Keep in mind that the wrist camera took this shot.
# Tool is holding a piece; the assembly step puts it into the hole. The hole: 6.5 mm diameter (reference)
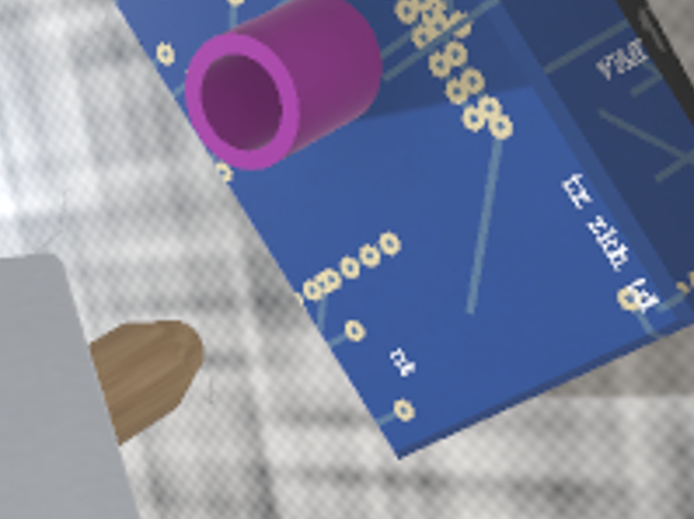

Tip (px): (182,346)
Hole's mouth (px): (240,102)
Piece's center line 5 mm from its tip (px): (131,377)
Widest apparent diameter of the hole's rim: 100 px
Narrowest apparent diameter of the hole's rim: 77 px
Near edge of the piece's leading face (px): (200,337)
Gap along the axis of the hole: 13.6 mm
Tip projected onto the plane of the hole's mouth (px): (309,267)
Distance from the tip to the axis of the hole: 11.7 mm
